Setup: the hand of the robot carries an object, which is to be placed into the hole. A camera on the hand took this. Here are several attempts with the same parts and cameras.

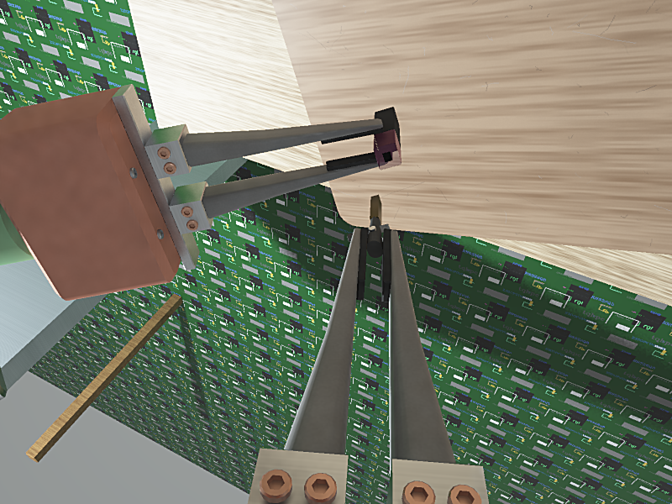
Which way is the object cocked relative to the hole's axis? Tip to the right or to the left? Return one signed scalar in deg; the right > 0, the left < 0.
0
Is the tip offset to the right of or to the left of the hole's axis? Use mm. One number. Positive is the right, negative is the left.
-4.7
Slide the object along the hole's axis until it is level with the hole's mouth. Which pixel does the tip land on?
(377, 143)

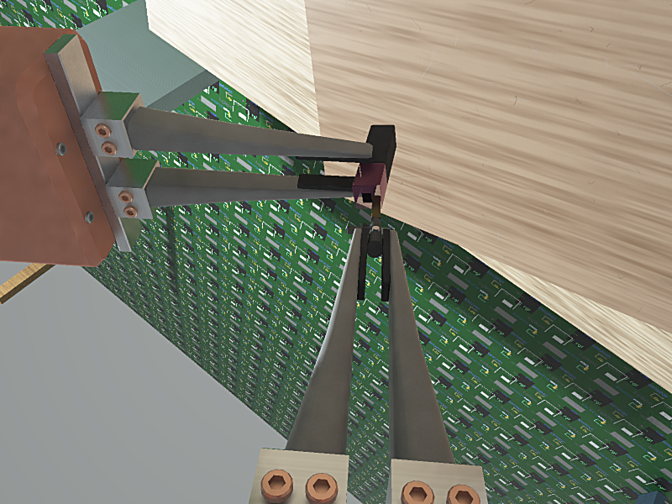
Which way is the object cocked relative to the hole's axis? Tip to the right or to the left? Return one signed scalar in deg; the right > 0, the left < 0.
-6
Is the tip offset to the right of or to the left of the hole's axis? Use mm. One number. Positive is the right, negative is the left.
3.7
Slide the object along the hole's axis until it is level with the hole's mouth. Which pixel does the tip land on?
(376, 197)

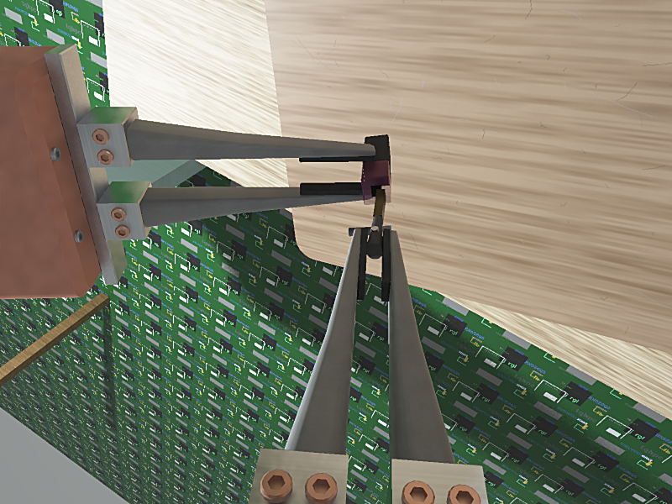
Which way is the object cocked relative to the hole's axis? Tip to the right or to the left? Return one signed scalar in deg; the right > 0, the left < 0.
3
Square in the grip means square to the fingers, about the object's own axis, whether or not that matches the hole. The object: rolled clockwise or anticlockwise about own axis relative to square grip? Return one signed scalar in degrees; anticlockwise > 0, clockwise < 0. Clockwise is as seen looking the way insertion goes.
10
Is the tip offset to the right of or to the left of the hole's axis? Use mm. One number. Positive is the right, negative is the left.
2.1
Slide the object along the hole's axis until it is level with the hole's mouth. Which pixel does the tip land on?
(381, 190)

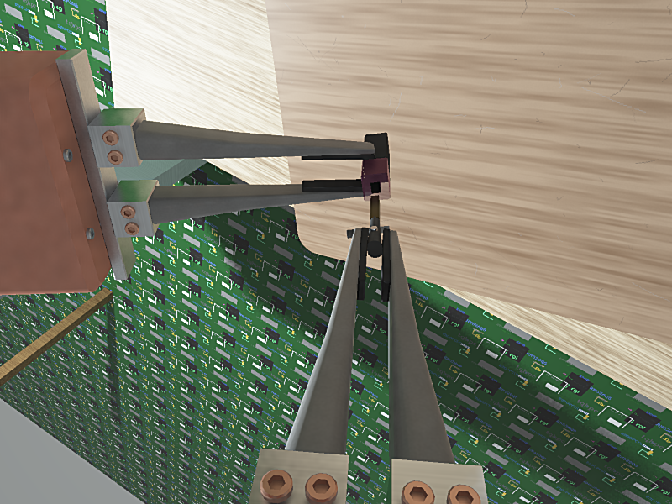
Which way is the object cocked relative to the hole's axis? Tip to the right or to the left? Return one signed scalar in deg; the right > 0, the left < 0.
-1
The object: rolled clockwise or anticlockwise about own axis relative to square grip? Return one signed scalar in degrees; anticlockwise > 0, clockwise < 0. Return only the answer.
10
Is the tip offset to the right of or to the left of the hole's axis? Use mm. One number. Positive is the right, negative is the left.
0.1
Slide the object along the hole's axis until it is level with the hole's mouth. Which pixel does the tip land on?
(375, 187)

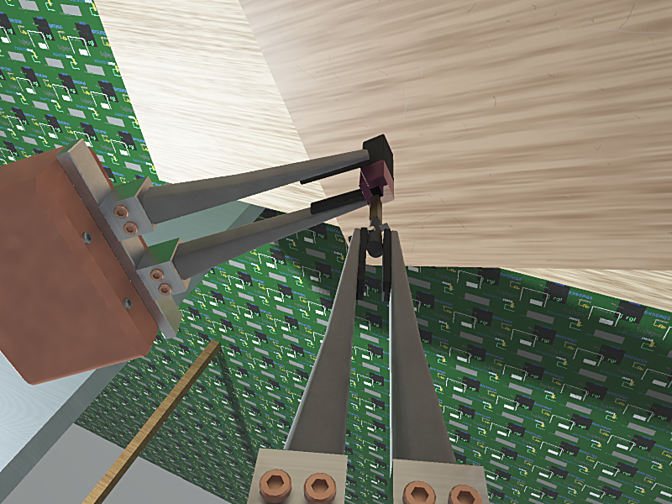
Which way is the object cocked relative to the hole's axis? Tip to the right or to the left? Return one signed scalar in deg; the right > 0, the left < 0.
0
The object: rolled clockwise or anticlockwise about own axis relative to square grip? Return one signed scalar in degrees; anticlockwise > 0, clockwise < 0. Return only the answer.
27
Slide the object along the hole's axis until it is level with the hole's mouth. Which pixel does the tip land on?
(376, 192)
